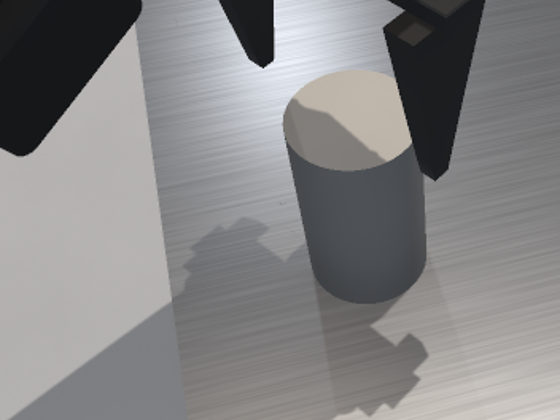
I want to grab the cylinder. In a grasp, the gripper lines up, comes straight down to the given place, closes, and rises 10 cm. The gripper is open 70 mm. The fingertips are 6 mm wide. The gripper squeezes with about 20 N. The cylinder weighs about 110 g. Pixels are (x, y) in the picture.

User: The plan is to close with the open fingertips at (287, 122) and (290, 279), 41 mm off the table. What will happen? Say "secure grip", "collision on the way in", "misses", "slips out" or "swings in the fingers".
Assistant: slips out
